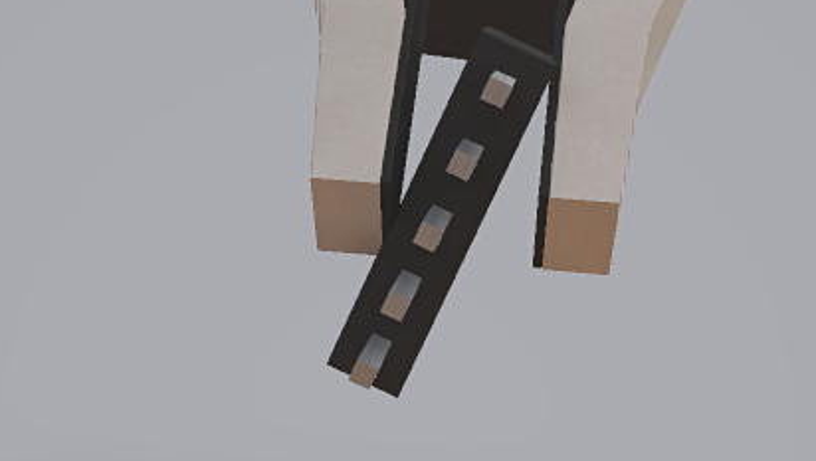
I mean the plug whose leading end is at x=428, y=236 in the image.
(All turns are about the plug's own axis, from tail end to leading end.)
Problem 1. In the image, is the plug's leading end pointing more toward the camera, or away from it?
Toward

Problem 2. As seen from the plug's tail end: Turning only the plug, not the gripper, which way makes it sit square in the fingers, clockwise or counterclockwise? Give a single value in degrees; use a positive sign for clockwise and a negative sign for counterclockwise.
21

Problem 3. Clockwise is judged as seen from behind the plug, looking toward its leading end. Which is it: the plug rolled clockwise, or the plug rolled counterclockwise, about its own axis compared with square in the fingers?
Counterclockwise
